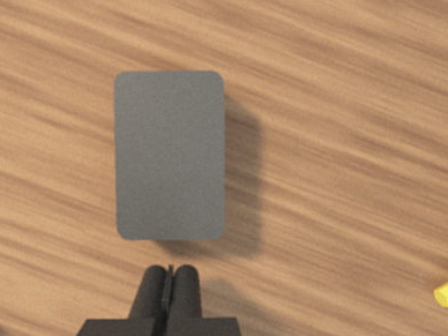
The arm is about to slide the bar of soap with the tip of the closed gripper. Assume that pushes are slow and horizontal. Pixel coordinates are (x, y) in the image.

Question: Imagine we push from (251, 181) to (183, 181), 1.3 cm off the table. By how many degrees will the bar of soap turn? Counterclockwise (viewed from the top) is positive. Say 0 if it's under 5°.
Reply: -23
